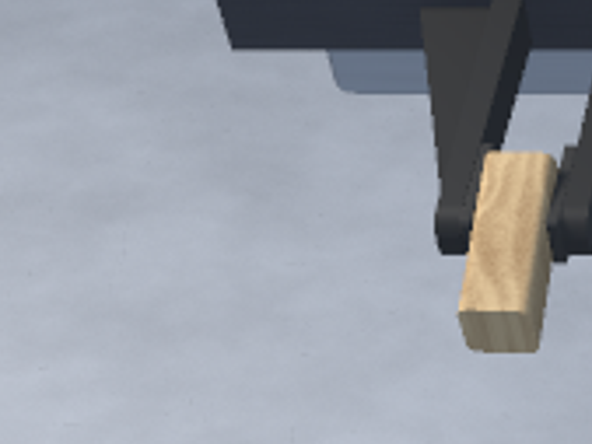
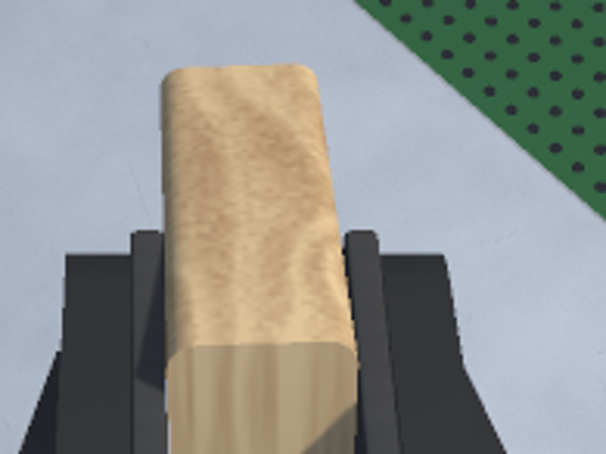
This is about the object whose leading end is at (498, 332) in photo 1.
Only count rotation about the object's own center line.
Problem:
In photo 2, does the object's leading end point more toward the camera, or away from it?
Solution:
Away
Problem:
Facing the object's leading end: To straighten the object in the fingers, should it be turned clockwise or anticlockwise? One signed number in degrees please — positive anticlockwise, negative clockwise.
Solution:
2
